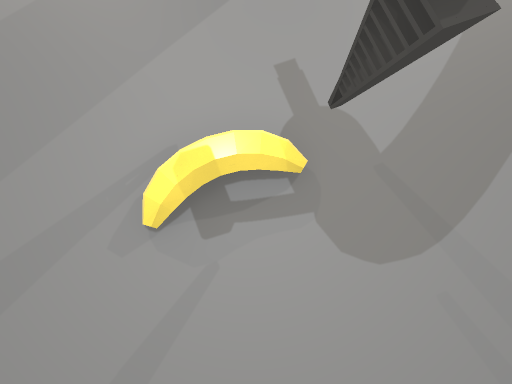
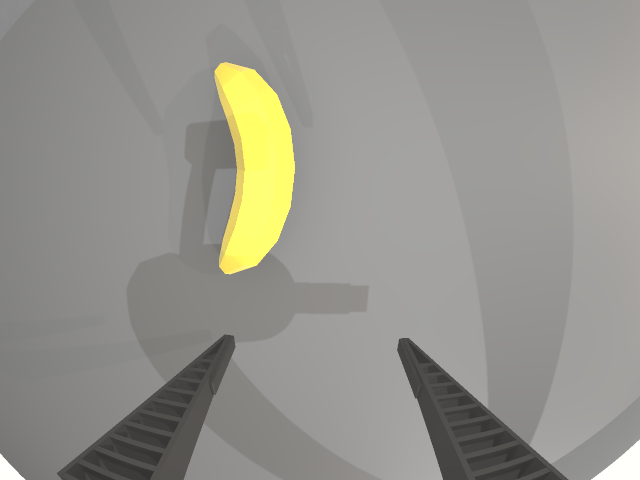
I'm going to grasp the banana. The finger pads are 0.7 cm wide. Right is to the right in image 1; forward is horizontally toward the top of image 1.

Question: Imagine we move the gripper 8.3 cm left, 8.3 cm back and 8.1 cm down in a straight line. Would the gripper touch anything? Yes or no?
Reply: Yes
